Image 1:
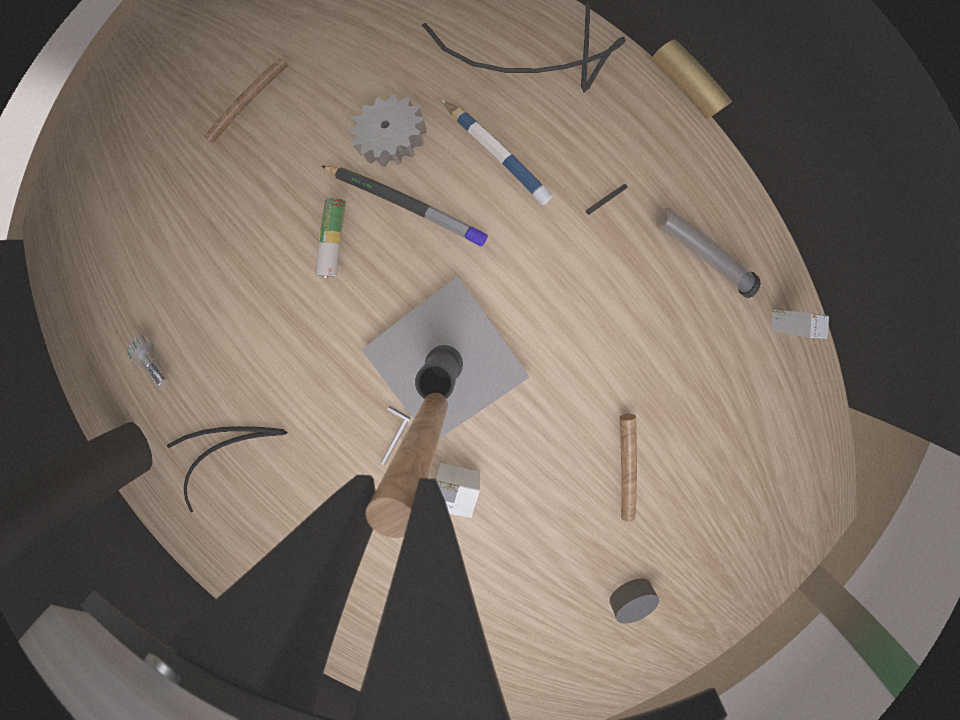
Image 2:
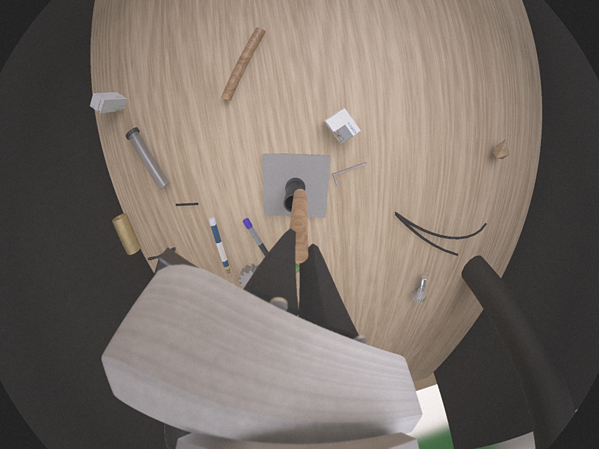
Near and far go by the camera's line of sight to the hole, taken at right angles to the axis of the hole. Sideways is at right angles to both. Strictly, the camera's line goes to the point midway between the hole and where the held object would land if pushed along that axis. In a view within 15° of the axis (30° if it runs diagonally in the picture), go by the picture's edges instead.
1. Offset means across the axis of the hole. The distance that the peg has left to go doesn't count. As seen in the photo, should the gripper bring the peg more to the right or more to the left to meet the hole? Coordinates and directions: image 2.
It should bring it more to the left.
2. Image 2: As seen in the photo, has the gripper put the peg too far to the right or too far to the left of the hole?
It has put it too far to the right.
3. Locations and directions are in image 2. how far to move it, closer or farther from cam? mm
farther, 9.2 mm
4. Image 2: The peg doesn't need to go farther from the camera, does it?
Yes, it does.
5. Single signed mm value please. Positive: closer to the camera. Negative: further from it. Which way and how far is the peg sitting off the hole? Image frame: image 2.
9.2
